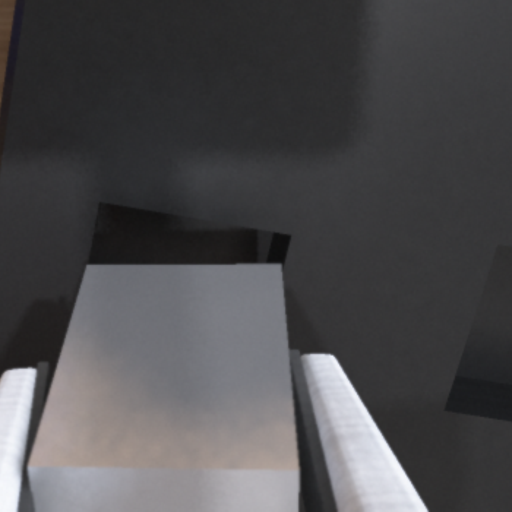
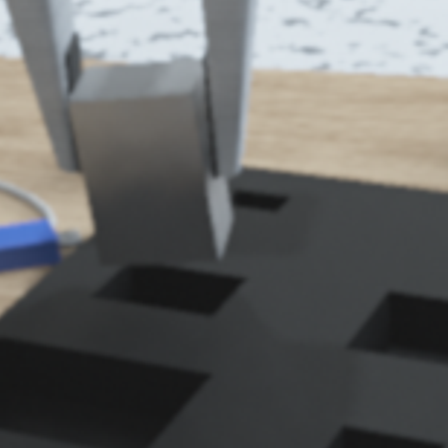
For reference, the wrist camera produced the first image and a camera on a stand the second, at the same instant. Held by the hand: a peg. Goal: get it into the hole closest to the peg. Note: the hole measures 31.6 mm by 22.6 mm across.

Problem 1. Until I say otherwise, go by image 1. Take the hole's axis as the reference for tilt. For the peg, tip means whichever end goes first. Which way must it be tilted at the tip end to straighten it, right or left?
left

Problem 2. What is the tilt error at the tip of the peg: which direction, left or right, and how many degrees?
Right, 6°

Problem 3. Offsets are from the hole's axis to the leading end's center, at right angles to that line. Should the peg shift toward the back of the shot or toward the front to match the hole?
Toward the front

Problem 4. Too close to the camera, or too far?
Too far.

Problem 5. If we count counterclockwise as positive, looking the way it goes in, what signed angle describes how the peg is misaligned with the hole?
13°

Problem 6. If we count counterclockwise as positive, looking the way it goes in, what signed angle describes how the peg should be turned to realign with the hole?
-13°

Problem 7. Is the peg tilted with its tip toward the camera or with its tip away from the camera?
It's tilted 5° with its tip toward the camera.
